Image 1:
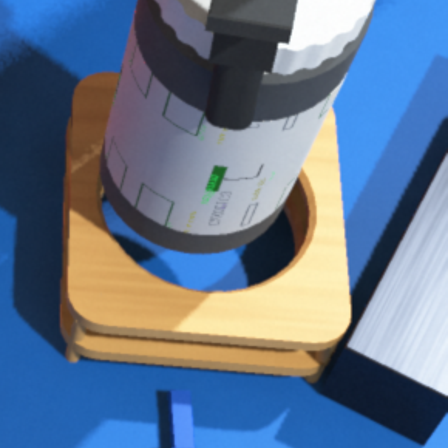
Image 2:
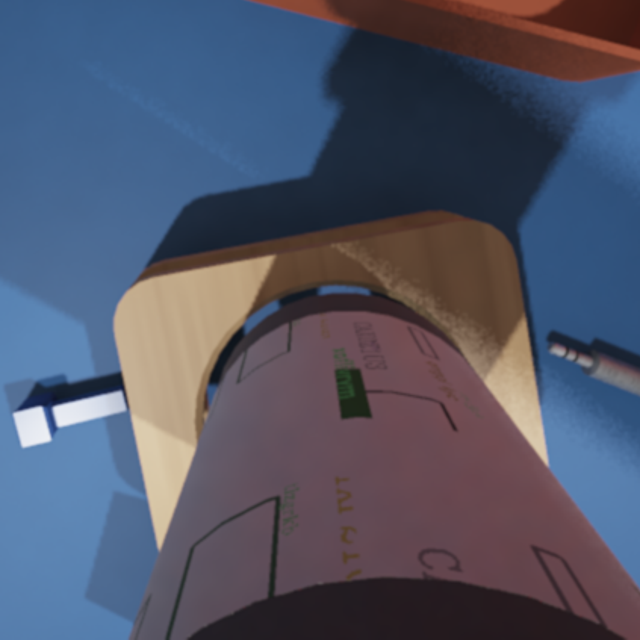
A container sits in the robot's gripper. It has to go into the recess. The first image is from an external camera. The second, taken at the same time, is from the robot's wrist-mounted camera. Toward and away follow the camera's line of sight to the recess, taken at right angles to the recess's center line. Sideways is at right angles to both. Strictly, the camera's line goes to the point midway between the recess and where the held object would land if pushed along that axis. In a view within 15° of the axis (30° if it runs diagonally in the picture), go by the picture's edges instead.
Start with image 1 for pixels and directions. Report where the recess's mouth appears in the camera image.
(205, 199)
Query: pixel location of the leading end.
(192, 172)
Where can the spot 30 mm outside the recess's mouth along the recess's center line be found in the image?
(223, 148)
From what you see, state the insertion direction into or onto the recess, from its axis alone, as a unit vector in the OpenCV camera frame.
[0.01, 0.54, 0.84]
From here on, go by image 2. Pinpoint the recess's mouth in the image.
(336, 420)
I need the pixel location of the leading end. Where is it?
(345, 419)
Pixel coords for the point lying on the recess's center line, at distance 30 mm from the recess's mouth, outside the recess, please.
(362, 488)
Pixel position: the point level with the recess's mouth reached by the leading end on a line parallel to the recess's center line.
(335, 394)
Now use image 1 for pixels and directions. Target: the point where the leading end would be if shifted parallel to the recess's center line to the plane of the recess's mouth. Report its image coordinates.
(185, 196)
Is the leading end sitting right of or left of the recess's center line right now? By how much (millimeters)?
7.0 mm left
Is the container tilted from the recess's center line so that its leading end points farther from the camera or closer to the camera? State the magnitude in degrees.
6.7° farther
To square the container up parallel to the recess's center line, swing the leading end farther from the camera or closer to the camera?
Closer
